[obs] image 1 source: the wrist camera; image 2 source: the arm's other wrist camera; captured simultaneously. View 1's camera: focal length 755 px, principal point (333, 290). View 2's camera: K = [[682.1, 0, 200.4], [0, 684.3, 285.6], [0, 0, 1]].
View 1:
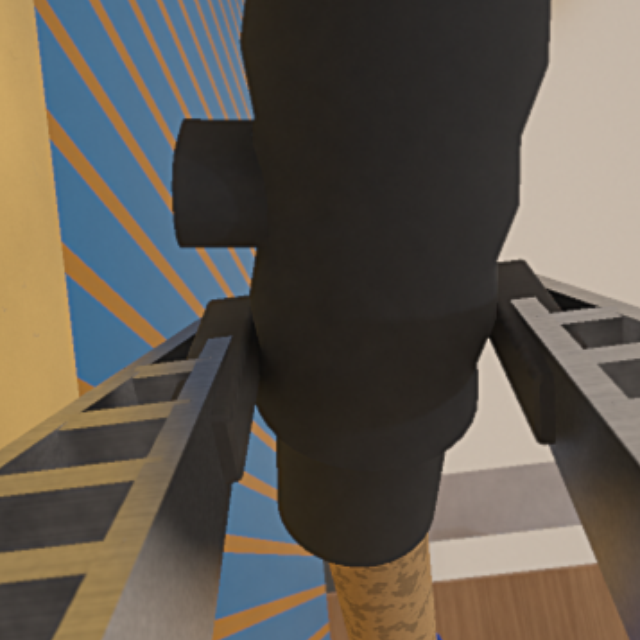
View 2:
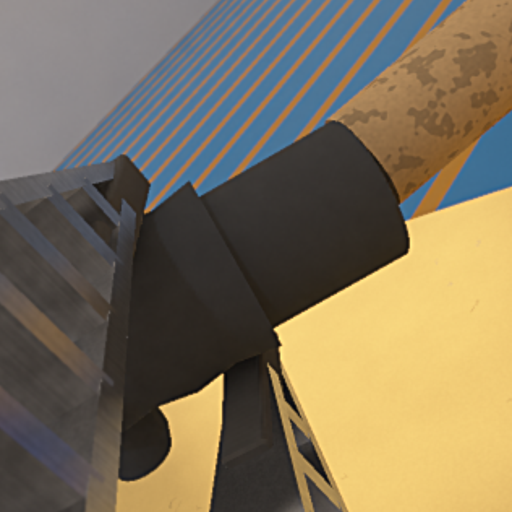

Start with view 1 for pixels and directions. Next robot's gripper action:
Swing the gripped object's tail end 9.8° left and 4.6° toward the camera, pivoting on its leading end. Move the gripped object 2 mm right and 4 mm away from the camera. Then push it straight on.
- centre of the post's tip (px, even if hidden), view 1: (366, 479)
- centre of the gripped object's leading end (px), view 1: (355, 498)
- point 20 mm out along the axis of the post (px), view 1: (352, 393)
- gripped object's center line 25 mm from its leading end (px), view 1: (366, 369)
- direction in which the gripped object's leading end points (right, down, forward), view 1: [-0.04, 0.81, 0.59]
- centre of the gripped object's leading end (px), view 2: (369, 187)
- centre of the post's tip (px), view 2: (361, 163)
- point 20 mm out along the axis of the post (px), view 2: (261, 248)
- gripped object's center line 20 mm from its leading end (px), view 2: (251, 254)
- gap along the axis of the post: 2 mm
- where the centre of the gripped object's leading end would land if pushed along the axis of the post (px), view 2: (380, 177)
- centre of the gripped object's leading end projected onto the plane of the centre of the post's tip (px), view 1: (357, 507)
